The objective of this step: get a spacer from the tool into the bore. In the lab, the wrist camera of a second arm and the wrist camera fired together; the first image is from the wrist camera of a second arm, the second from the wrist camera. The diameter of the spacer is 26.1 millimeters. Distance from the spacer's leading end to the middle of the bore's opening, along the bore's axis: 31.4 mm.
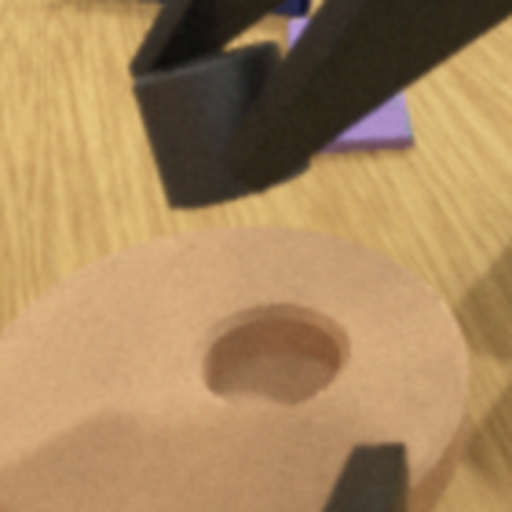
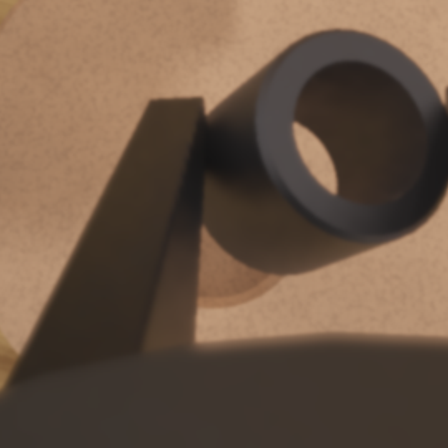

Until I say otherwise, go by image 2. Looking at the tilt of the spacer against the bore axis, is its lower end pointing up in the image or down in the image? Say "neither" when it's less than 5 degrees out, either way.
neither

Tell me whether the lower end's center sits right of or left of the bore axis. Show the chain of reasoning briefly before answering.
Lower end at (278, 179), bore at (213, 215)
Gap along the axis ≈ 31.4 mm
Pushed straight in, it lands at (268, 229)
Its miss has a component of 54.7 px right
Scale that way ≈ 6.17 px/mm
Offset = 54.7 / 6.17 = 8.9 mm
Answer: Right

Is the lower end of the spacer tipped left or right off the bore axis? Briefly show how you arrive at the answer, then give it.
Lower end at (278, 179)
20 mm back along its center line: (349, 138)
If it were straight, that would be at (287, 135)
The difference has a component of 63.5 px right
At about 8.55 px/mm, that's 63.5 / 8.55 = 7.4 mm
Its upper end leans asin(7.4 / 20) = 22° that way, so its lower end points left
Answer: Left

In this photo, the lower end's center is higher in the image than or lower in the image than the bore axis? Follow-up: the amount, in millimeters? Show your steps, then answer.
Lower end at (278, 179), bore at (213, 215)
Gap along the axis ≈ 31.4 mm
Pushed straight in, it lands at (268, 229)
Its miss has a component of 14.4 px down in the image
Scale that way ≈ 6.05 px/mm
Offset = 14.4 / 6.05 = 2.4 mm
Answer: 2.4 mm lower
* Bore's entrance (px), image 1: (269, 353)
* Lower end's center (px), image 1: (239, 185)
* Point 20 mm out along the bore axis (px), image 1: (258, 265)
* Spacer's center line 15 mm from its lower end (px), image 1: (215, 103)
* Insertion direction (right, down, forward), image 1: [0.02, 0.69, 0.72]
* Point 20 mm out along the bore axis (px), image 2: (212, 183)
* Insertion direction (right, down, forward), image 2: [0.02, 0.31, 0.95]
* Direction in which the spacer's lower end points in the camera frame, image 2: [-0.36, 0.29, 0.89]
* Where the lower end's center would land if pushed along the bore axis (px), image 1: (258, 325)
